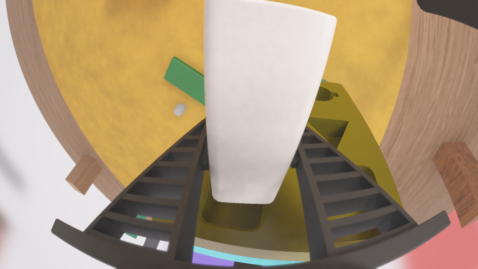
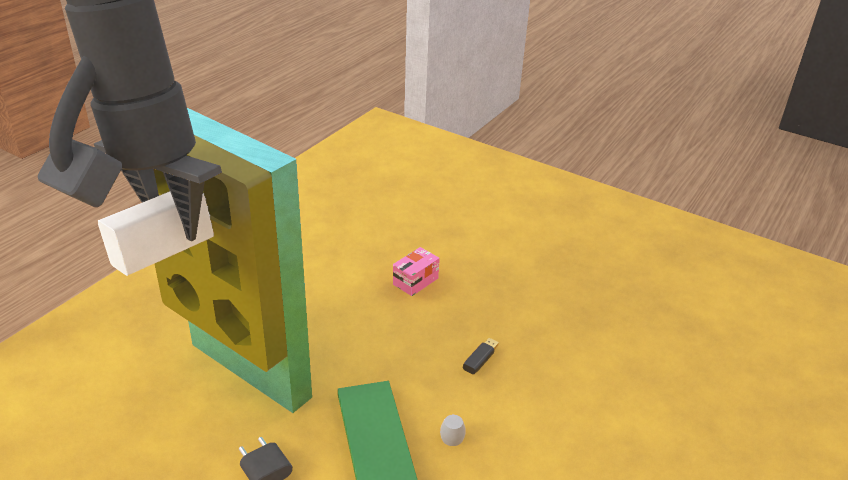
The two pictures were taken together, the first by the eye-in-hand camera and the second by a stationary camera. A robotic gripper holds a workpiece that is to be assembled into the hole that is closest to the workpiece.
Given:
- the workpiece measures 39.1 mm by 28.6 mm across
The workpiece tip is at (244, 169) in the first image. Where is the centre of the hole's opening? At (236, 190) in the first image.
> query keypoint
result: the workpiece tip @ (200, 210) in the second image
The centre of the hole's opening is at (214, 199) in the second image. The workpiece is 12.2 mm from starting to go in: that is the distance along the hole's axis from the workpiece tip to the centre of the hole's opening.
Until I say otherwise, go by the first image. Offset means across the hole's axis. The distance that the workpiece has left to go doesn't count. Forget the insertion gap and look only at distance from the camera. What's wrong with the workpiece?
Too far from the camera.

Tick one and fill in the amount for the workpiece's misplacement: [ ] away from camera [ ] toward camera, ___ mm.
Away from camera, 4.6 mm

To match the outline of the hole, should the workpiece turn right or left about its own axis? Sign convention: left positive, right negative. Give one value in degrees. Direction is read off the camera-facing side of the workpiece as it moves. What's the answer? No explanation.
10

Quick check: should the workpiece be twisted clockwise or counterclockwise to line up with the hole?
clockwise

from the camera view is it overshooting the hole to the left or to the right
to the right

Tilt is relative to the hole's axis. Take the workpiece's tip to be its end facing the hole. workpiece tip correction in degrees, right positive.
7

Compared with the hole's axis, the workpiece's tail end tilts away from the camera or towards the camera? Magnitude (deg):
2° towards

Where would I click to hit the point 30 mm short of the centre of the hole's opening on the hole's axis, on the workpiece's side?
(231, 152)

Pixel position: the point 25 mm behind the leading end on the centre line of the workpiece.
(249, 131)

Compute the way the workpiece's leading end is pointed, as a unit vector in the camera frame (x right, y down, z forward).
[-0.07, 0.74, 0.67]

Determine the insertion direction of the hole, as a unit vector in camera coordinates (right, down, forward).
[0.05, 0.76, 0.65]

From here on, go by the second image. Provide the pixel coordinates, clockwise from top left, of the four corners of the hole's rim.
(198, 170), (225, 184), (230, 228), (205, 214)

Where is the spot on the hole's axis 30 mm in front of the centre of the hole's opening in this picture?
(183, 216)

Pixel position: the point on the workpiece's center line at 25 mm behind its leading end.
(171, 223)

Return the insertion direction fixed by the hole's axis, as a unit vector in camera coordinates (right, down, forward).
[0.61, -0.45, 0.65]

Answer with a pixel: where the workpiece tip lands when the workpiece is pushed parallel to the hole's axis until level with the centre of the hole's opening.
(212, 204)

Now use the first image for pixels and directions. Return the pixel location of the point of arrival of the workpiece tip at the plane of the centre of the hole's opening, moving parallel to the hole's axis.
(244, 182)

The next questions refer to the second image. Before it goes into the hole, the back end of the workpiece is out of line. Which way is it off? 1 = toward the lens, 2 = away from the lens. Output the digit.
2

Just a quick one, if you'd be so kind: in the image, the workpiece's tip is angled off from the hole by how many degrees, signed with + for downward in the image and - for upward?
+5°

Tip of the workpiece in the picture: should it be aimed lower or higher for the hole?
higher
